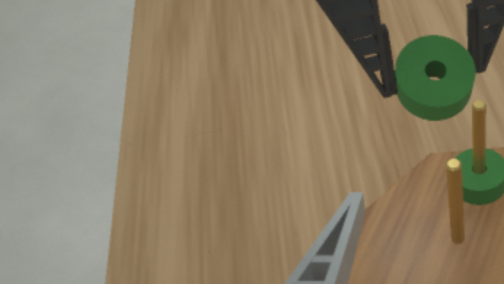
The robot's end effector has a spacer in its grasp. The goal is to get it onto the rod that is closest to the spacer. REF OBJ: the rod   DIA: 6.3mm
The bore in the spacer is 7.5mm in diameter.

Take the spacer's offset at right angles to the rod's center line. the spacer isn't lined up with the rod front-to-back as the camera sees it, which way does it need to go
forward, toward the camera
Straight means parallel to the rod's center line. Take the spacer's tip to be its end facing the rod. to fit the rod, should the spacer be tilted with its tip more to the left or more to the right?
right
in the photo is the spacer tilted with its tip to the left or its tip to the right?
left
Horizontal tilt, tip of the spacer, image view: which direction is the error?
Left
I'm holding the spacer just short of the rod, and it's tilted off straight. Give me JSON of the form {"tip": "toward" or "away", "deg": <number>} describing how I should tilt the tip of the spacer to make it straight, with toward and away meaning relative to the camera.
{"tip": "toward", "deg": 21}
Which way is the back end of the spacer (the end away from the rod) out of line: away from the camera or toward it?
Toward it
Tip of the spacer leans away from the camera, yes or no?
Yes
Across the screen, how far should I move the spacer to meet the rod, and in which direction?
5.4 mm to the right
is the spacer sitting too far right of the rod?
no
